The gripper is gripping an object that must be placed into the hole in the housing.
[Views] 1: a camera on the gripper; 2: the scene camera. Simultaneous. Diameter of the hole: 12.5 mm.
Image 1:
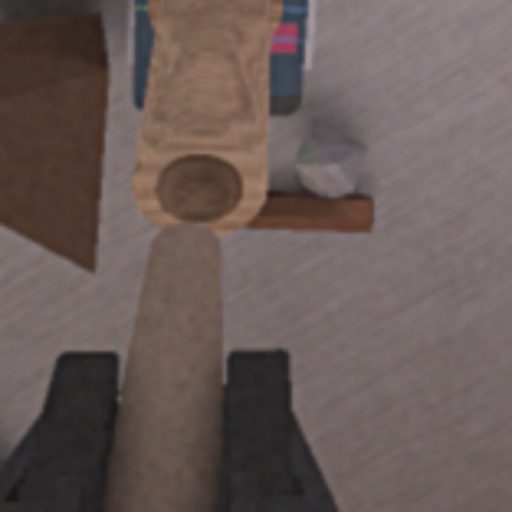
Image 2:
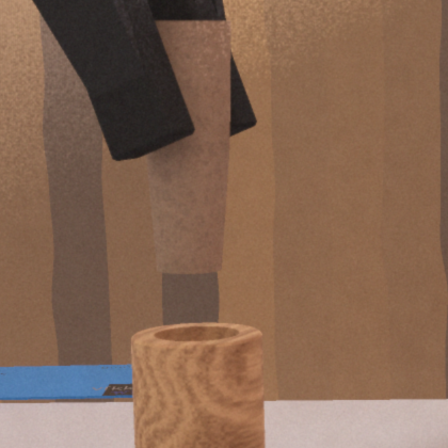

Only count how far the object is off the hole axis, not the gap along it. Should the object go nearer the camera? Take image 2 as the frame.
No
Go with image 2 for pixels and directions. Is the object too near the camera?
Yes
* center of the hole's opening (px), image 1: (199,189)
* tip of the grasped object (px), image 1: (185,249)
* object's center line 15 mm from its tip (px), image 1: (175,365)
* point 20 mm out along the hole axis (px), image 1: (187,328)
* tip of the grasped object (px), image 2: (189,269)
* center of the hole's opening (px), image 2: (196,333)
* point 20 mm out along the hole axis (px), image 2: (192,196)
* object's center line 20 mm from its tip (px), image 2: (187,131)
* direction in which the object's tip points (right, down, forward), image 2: [0.00, 0.99, 0.12]
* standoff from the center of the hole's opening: 10 mm
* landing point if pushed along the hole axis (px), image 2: (191,334)
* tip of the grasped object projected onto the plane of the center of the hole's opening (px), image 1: (191,187)
